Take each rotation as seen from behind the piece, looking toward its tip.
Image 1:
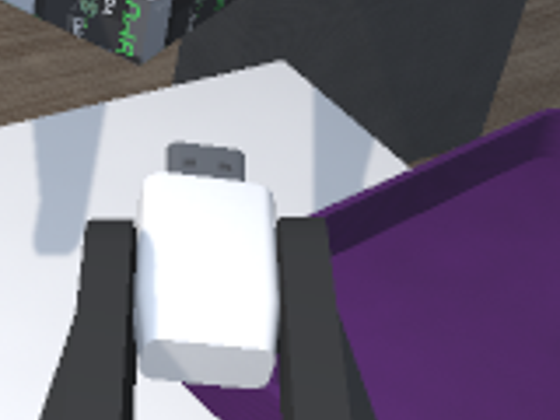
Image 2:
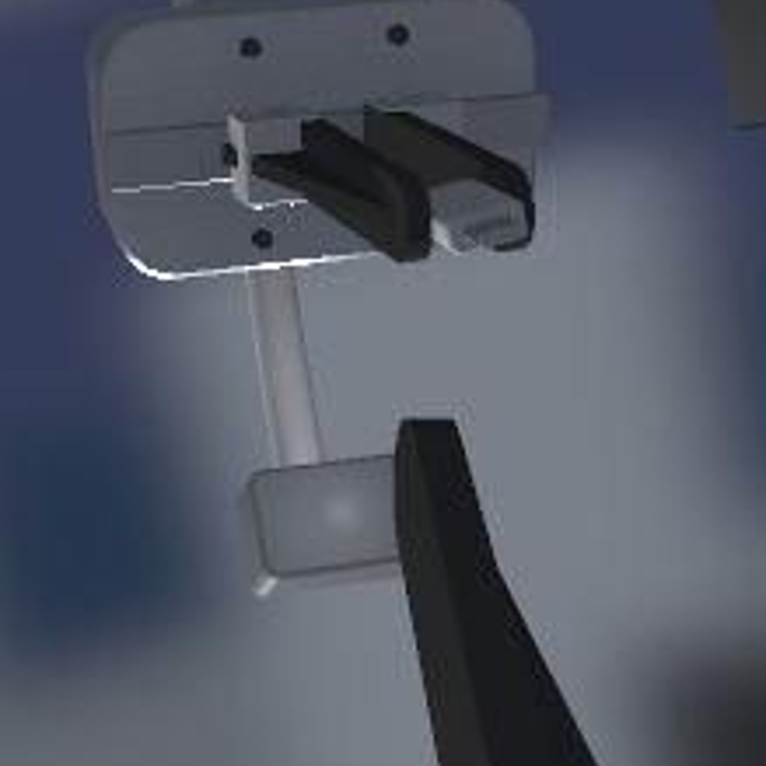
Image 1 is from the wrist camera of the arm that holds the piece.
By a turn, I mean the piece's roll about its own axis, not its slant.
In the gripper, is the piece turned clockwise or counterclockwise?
clockwise
